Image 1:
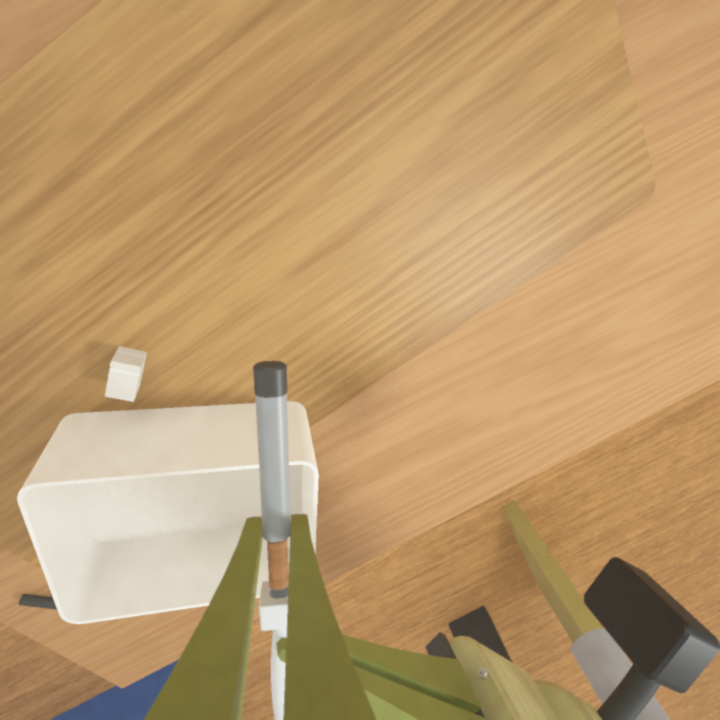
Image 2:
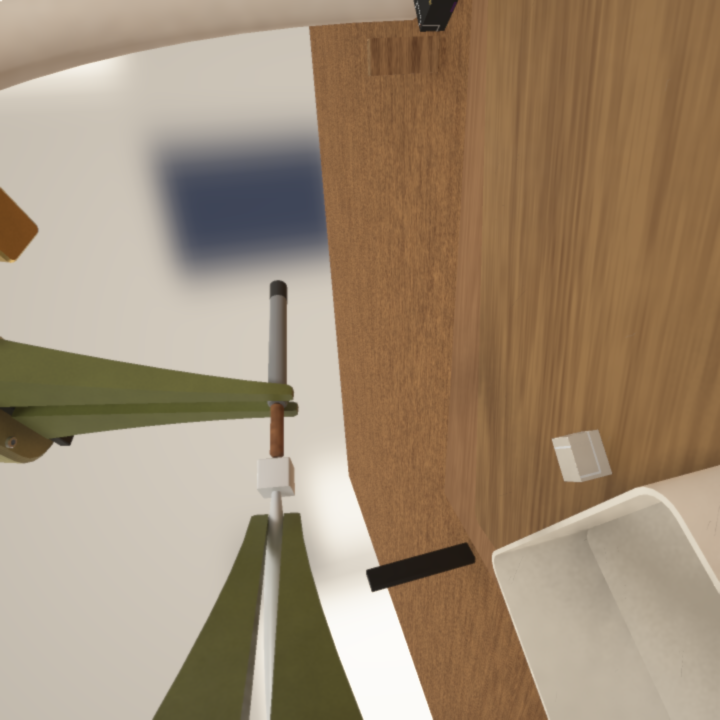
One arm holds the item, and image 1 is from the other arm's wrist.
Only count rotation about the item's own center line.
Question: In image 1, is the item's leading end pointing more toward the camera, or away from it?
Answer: toward
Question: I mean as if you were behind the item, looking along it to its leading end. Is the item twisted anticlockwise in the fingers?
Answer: yes
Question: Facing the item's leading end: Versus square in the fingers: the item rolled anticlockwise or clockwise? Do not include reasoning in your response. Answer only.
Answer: clockwise
